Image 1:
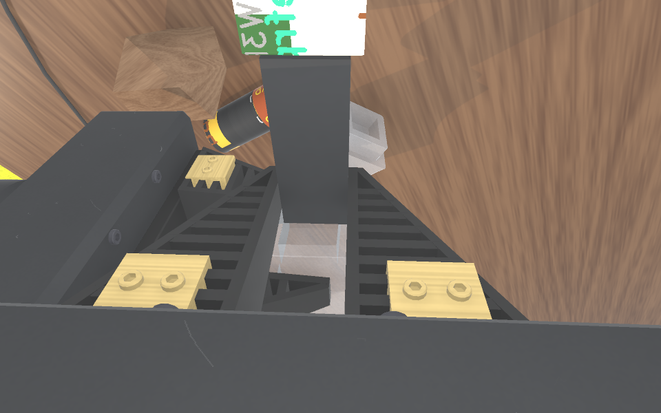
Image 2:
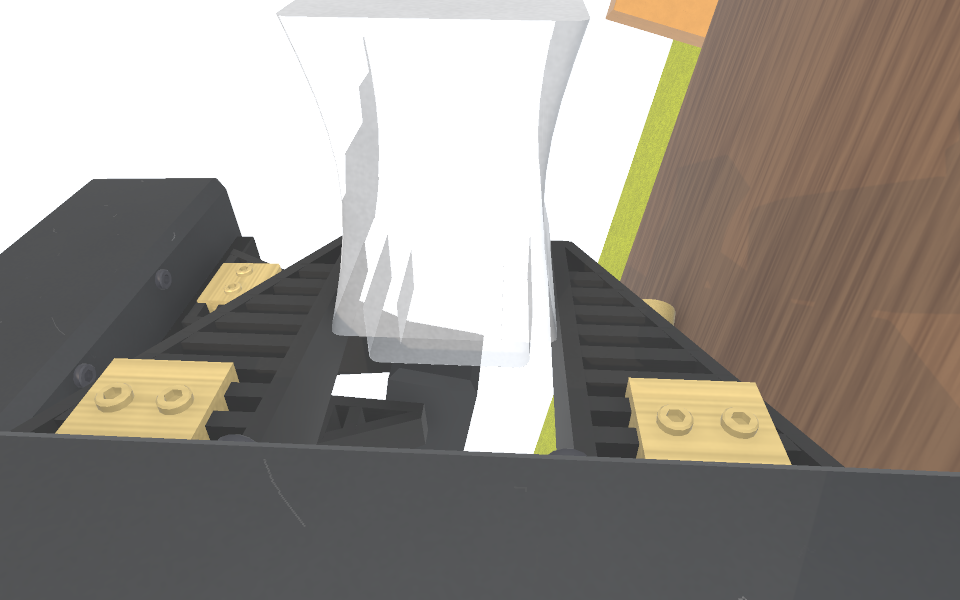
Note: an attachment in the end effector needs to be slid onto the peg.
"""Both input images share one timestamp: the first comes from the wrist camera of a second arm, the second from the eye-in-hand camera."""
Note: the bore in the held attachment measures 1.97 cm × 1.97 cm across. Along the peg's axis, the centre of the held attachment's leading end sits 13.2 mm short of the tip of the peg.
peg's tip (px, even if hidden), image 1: [317, 204]
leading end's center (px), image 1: [310, 225]
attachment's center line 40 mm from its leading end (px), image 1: [317, 298]
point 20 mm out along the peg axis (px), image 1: [319, 241]
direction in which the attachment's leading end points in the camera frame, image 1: [-0.04, -0.78, -0.62]
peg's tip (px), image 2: [439, 349]
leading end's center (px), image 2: [454, 316]
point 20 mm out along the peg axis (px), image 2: [451, 279]
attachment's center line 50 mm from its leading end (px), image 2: [448, 69]
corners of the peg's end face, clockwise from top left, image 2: [411, 321], [476, 333], [470, 380], [399, 367]
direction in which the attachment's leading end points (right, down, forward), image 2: [0.00, 0.81, 0.59]
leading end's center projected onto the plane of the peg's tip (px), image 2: [446, 361]
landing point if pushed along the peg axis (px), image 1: [308, 199]
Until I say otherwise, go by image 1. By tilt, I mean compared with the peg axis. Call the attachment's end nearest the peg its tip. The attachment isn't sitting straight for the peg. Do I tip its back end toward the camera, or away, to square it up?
Away
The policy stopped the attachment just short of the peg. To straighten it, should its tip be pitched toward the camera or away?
Its tip should be pitched toward the camera.
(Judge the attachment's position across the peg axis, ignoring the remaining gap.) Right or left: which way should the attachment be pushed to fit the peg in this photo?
It should be pushed to the right.
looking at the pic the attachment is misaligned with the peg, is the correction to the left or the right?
to the right
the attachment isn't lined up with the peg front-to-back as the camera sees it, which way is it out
back, away from the camera
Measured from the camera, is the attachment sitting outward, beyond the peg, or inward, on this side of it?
Outward
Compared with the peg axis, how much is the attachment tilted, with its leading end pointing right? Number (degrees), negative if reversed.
-1
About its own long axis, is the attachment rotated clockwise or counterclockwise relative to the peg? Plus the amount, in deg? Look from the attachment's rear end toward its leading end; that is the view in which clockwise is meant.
counterclockwise, 1°
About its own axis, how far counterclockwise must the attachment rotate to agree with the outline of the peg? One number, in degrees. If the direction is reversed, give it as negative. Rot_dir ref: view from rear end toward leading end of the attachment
-1
